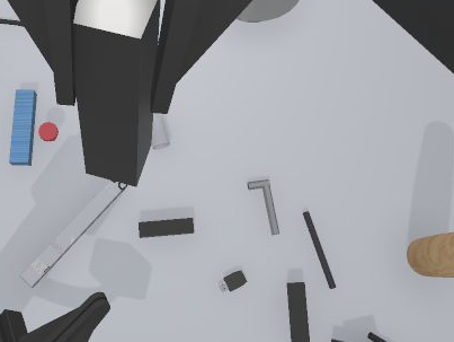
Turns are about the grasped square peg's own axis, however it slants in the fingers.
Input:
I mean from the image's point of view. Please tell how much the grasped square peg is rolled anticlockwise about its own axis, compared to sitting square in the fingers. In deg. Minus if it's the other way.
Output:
-15
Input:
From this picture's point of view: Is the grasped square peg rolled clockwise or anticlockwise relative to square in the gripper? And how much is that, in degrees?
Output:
15° clockwise
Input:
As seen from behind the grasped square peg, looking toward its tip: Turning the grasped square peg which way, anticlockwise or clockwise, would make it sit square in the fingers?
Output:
anticlockwise
